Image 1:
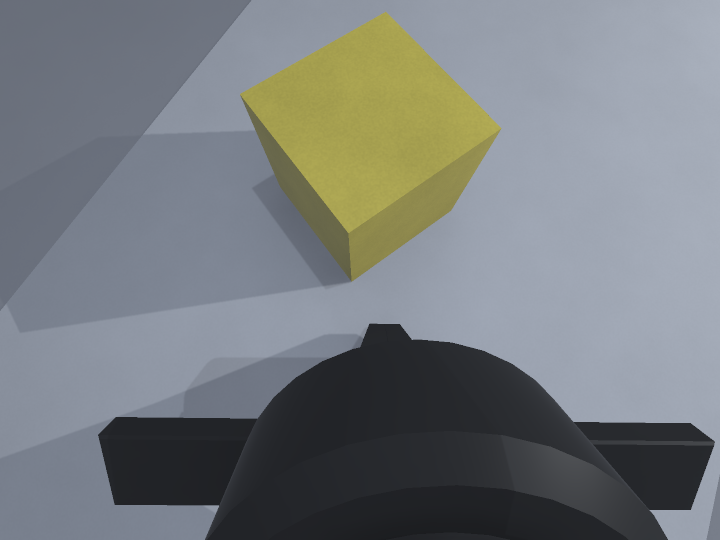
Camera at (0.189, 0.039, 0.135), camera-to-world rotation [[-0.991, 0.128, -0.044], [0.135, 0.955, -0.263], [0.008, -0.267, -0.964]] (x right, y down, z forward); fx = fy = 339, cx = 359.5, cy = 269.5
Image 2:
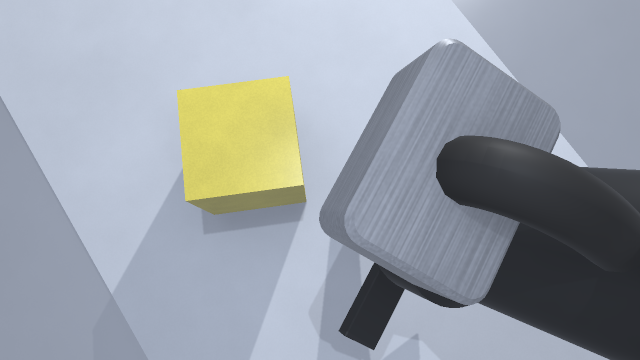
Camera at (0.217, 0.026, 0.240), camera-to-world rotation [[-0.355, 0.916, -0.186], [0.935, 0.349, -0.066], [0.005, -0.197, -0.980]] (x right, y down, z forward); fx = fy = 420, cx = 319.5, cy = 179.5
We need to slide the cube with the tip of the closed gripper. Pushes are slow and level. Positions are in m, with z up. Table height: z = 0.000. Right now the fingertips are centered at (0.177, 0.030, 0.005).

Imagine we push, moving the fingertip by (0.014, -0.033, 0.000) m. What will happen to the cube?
It slides, and turns clockwise by about 15° (seen from above).
